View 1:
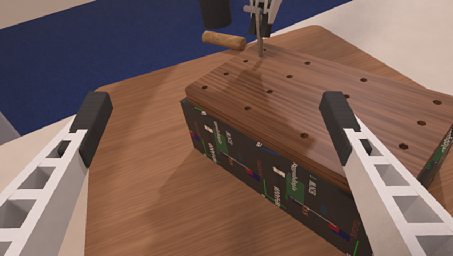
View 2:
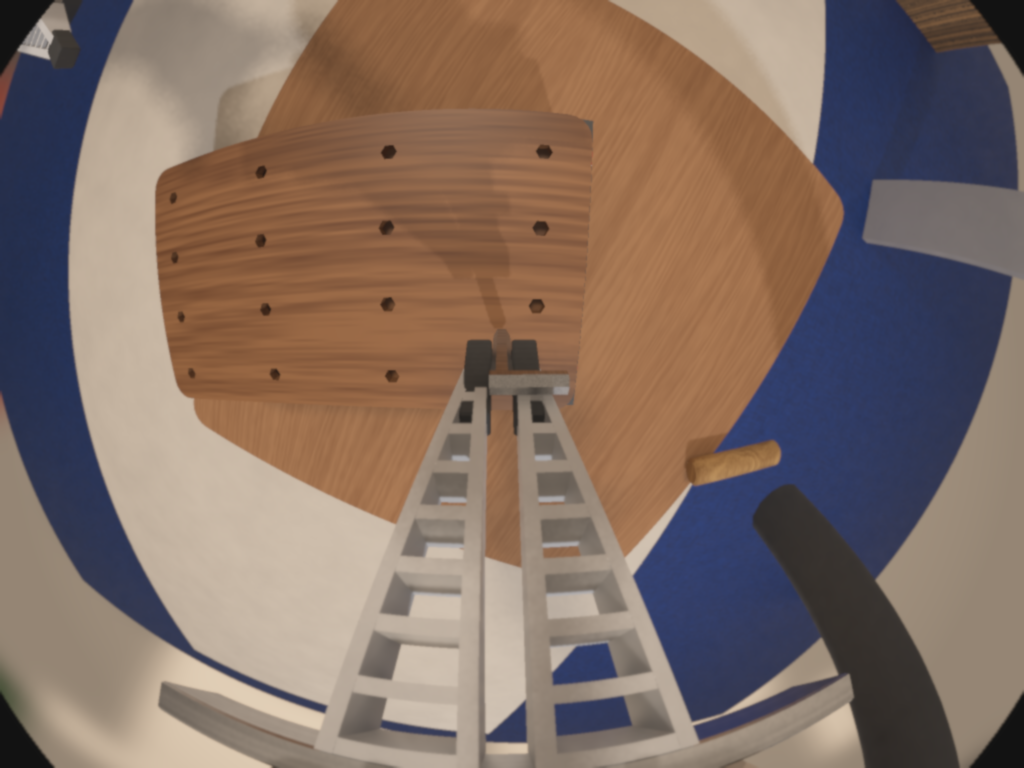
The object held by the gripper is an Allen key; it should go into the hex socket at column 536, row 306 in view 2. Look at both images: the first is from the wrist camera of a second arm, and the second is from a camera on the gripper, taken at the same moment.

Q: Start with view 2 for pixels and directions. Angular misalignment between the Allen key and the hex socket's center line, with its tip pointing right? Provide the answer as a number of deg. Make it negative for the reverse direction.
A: 1
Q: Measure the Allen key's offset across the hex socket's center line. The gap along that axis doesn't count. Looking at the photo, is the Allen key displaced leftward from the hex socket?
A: Yes
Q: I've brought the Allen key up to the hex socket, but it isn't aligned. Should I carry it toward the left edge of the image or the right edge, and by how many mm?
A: The right edge, 12 mm
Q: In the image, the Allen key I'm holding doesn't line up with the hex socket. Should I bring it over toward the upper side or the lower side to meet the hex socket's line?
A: upper
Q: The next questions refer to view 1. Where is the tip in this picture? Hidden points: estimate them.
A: (261, 56)
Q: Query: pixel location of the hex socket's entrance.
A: (245, 61)
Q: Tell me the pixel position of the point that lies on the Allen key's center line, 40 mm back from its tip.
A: (258, 14)
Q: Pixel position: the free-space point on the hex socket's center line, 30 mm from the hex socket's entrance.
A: (242, 31)
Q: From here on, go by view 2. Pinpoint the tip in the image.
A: (501, 335)
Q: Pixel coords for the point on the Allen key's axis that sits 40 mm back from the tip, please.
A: (501, 378)
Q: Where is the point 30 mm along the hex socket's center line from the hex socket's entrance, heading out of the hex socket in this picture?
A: (549, 325)
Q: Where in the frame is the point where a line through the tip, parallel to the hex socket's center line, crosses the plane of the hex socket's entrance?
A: (501, 332)
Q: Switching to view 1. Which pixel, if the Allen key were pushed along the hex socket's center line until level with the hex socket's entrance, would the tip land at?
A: (261, 59)
